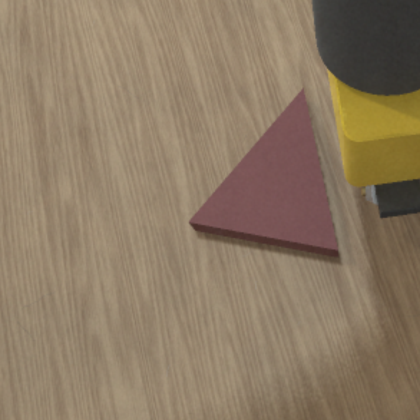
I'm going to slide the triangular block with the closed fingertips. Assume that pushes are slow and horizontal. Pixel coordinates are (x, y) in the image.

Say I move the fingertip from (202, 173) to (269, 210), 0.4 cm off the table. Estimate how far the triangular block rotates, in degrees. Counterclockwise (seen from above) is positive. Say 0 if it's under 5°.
44
